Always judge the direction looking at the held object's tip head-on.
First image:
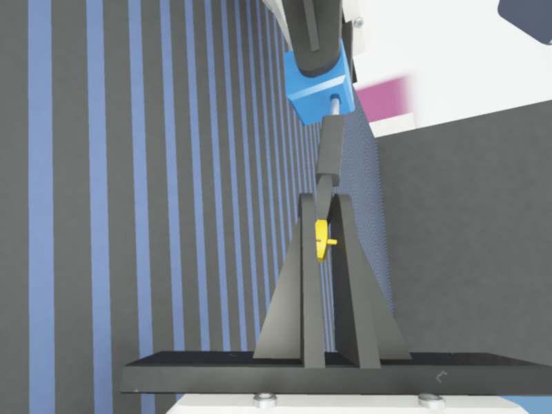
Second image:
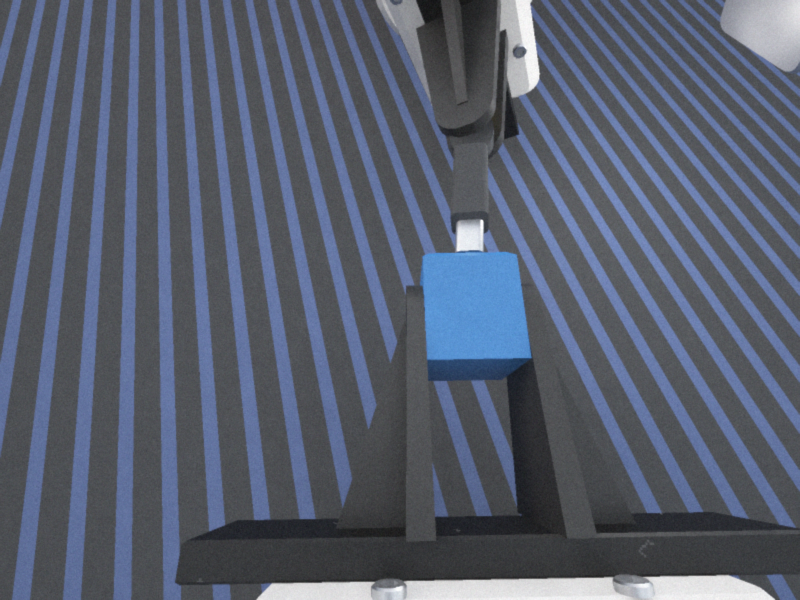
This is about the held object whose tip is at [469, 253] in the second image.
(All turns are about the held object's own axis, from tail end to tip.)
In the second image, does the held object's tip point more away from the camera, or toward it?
Toward

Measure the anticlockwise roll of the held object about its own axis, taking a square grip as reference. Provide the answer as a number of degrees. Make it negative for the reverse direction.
-13
